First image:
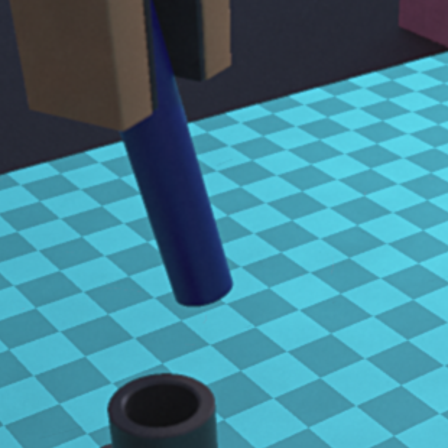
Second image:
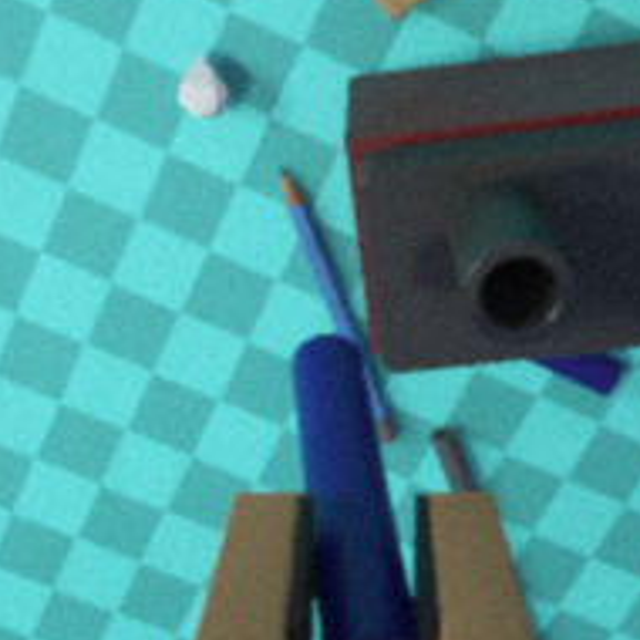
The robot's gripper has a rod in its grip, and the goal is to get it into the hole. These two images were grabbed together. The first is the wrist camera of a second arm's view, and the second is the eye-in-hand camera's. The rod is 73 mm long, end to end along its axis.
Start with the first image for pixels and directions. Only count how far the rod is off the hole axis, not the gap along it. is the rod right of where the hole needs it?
yes

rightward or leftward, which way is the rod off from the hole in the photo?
rightward

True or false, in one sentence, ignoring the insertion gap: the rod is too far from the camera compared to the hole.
True, it is too far from the camera.

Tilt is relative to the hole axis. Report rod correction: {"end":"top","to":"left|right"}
{"end":"top","to":"right"}

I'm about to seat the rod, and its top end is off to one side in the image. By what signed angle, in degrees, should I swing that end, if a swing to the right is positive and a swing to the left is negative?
11.8°

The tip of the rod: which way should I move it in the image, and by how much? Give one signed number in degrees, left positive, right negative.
11.8°
